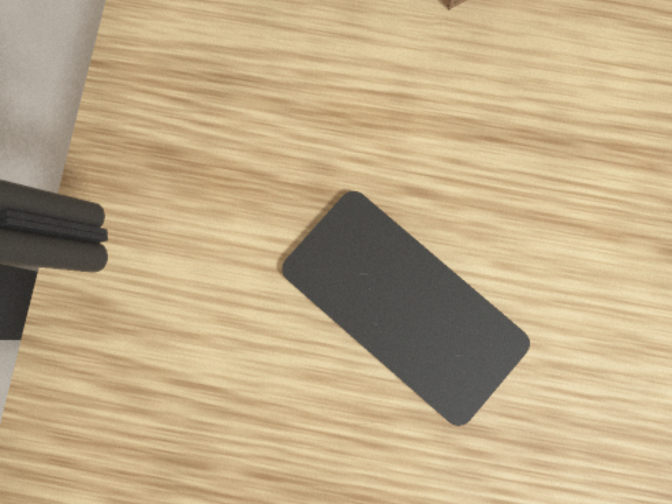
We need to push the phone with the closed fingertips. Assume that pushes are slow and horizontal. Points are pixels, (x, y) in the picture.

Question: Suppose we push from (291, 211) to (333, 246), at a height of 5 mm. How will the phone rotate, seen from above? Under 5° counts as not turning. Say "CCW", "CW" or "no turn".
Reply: no turn
